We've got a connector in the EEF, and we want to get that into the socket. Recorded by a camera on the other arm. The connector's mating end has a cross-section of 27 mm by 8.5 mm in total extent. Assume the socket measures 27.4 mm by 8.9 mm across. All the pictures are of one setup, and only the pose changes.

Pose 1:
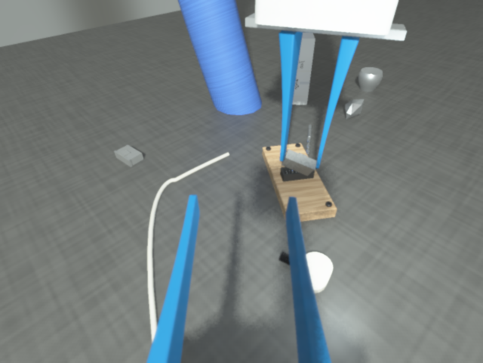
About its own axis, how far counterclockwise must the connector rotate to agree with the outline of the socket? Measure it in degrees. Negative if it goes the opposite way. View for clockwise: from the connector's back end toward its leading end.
28
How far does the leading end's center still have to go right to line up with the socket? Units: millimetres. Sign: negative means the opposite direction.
2
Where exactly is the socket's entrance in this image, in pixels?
(297, 169)
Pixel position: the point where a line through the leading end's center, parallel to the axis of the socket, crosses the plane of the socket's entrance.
(294, 171)
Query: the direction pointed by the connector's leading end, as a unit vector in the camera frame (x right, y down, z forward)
[-0.14, 0.31, 0.94]

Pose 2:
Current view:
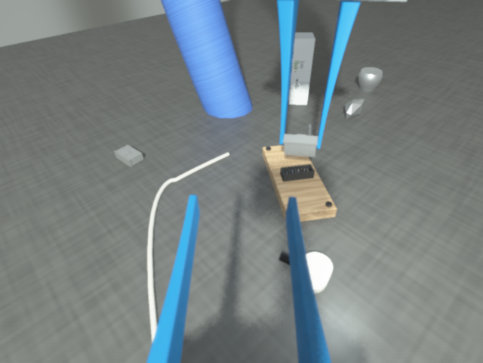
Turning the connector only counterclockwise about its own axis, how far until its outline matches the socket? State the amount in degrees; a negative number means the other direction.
23
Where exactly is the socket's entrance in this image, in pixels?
(297, 169)
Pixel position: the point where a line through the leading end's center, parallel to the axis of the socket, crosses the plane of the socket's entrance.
(297, 172)
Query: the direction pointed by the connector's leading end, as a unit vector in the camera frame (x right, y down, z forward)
[0.14, 0.55, 0.82]

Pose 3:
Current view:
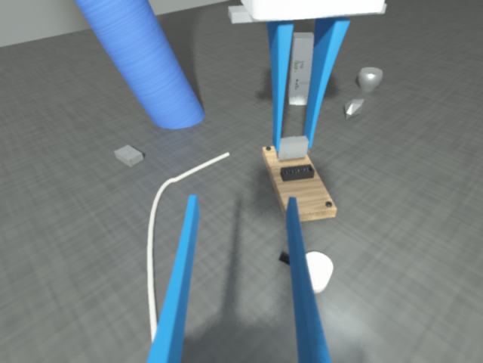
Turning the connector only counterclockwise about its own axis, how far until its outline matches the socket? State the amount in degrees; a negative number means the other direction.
0
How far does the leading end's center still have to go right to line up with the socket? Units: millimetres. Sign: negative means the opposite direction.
8
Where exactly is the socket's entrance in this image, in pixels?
(297, 169)
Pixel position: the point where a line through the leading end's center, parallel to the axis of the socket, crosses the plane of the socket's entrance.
(289, 167)
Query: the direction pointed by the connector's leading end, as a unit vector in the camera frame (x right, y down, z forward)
[0.02, 0.74, 0.67]

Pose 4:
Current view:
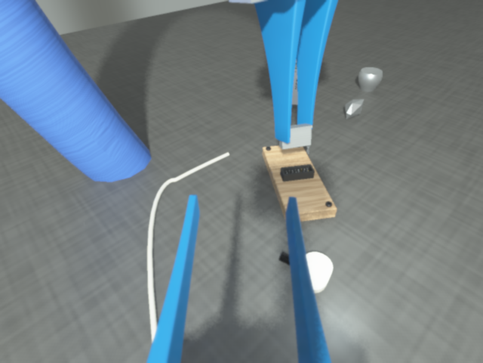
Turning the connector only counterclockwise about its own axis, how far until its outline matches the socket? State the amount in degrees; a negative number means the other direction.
-5
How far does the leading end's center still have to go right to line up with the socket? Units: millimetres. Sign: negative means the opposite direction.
5
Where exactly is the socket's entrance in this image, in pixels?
(297, 169)
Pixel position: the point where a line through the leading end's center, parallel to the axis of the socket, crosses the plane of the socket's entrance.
(292, 169)
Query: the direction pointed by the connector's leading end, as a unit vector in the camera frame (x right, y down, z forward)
[0.08, 0.90, 0.42]

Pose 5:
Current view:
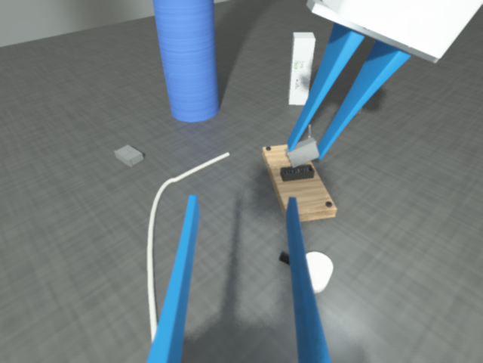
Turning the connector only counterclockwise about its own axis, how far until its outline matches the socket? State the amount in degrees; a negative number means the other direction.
0
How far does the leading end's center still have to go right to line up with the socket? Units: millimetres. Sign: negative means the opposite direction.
-6
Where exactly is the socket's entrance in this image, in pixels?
(297, 169)
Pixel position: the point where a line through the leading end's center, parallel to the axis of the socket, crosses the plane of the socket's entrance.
(304, 166)
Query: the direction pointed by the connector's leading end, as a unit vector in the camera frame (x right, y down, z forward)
[0.38, 0.75, 0.53]

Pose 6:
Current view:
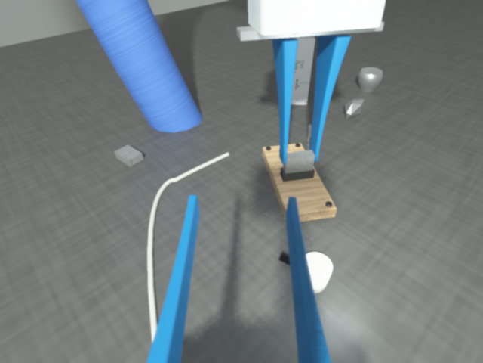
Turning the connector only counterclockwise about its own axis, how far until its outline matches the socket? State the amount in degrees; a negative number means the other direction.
0
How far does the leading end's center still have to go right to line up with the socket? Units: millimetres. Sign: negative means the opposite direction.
0
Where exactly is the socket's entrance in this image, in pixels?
(297, 169)
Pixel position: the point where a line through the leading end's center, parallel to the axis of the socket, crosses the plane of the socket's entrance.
(297, 169)
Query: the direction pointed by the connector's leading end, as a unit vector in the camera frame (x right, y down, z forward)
[0.02, 0.75, 0.66]

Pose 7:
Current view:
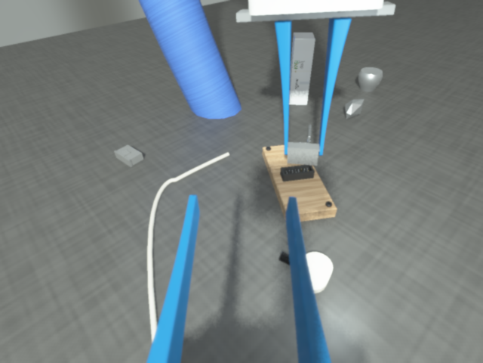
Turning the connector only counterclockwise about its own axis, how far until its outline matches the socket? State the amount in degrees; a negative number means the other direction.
22
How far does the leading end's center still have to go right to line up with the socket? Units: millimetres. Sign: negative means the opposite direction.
-4
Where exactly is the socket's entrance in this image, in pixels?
(297, 169)
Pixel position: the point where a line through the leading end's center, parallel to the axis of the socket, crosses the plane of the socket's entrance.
(301, 171)
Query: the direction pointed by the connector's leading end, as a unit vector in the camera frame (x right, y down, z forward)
[0.08, 0.76, 0.65]
